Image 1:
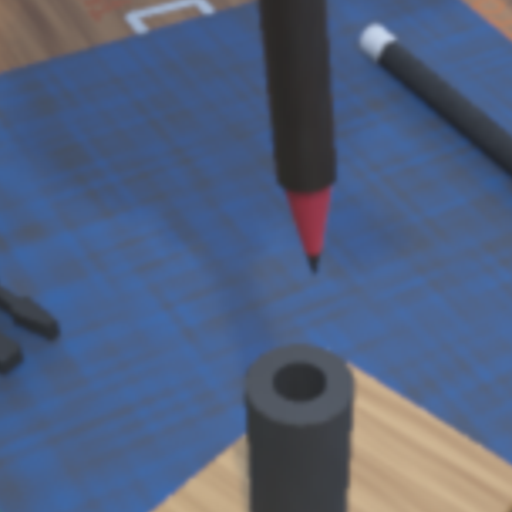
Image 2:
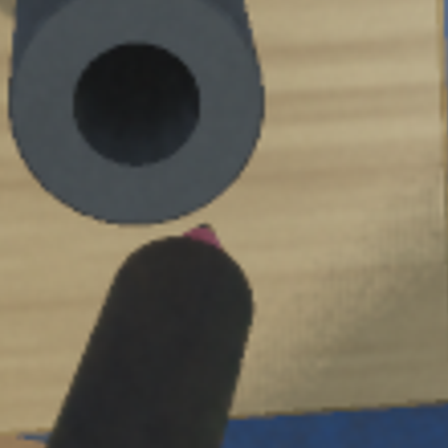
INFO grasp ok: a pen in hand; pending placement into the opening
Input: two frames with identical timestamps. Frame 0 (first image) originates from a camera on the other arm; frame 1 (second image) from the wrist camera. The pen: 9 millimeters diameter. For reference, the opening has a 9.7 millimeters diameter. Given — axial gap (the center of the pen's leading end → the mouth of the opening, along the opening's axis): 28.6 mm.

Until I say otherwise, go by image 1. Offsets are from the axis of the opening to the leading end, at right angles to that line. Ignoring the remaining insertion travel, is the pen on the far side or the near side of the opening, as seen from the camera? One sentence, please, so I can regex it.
It is on the near side.
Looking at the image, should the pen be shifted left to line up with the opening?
Yes
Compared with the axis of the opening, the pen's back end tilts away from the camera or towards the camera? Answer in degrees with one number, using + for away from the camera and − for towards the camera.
6
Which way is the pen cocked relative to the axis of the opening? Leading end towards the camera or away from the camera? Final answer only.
Towards
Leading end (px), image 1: (314, 272)
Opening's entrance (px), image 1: (299, 381)
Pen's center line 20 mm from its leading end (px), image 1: (305, 157)
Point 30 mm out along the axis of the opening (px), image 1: (300, 250)
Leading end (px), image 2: (205, 229)
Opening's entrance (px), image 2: (136, 104)
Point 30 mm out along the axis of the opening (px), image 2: (145, 221)
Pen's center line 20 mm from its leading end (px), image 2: (175, 321)
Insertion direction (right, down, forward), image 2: [-0.03, -0.26, 0.96]
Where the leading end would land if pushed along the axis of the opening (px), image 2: (190, 117)
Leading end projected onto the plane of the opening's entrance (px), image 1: (312, 397)
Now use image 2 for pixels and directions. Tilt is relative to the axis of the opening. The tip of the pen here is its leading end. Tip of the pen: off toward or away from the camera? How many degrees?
Away, 2°
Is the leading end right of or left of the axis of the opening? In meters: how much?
0.0039 m right
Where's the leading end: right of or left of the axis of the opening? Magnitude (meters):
0.0039 m right
